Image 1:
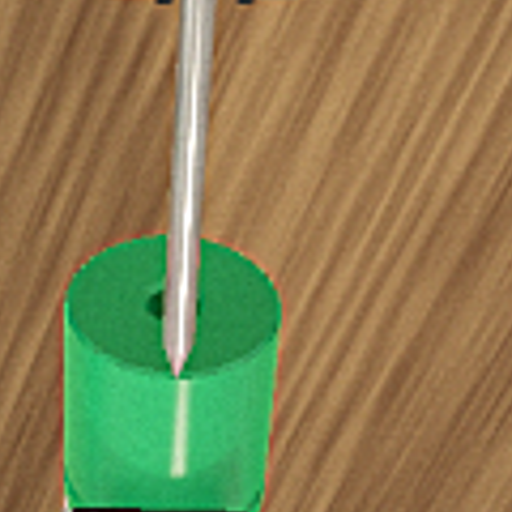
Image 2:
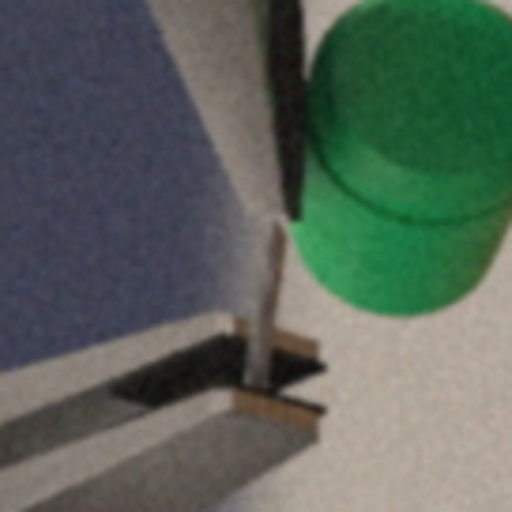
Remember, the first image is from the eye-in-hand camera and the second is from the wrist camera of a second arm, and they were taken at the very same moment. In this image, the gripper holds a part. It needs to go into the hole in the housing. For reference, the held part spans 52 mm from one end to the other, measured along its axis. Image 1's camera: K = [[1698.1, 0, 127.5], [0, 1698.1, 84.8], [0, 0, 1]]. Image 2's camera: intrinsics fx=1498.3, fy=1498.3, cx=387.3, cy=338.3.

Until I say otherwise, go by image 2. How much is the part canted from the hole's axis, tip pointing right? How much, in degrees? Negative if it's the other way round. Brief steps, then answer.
Tip at (275, 219)
30 mm back along its center line: (261, 338)
If it were straight, that would be at (261, 338)
The difference has a component of 0.0 px left
At about 9.41 px/mm, that's 0.0 / 9.41 = 0.0 mm
Its tail end leans asin(0.0 / 30) = 0° that way
Final answer: 0
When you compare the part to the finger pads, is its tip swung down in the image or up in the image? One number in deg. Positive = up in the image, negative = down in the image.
-1
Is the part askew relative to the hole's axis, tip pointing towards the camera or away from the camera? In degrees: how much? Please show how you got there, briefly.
Tip at (275, 219)
30 mm back along its center line: (261, 338)
If it were straight, that would be at (261, 338)
The difference has a component of 0.0 px towards the camera
At about 8.79 px/mm, that's 0.0 / 8.79 = 0.0 mm
Its tail end leans asin(0.0 / 30) = 0° that way
Final answer: 0°
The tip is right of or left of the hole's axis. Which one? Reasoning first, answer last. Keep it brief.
Tip at (275, 219), hole at (396, 220)
Gap along the axis ≈ 1.1 mm
Pushed straight in, it lands at (275, 213)
Its miss has a component of 119.1 px left
Scale that way ≈ 11.43 px/mm
Offset = 119.1 / 11.43 = 10.4 mm
Final answer: Left
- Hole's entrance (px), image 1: (173, 300)
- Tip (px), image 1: (176, 375)
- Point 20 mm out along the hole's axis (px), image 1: (184, 109)
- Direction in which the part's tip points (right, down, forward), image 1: [-0.03, 0.83, 0.55]
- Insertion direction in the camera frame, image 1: [-0.03, 0.83, 0.55]
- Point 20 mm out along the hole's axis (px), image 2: (371, 304)
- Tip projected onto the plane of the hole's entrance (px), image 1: (175, 385)
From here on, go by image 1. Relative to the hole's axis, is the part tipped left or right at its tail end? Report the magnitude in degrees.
0°
